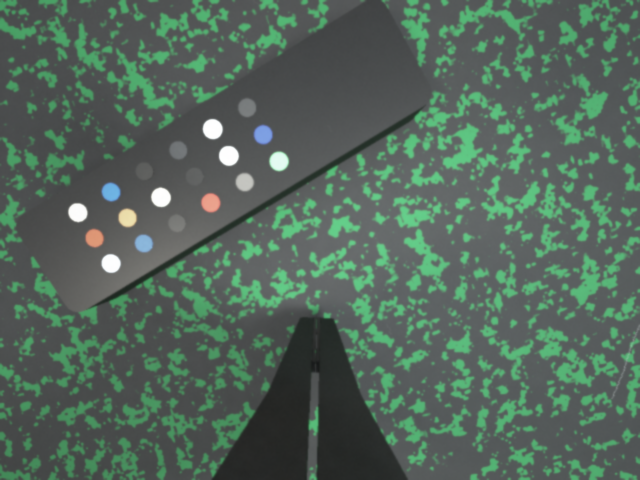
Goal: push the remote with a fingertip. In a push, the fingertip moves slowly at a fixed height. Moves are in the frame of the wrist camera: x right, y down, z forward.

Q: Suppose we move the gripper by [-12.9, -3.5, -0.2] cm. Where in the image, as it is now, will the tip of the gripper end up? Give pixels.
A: [23, 243]

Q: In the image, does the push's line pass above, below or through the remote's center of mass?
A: Below it

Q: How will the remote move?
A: It slides, and turns clockwise by about 15° (seen from above).
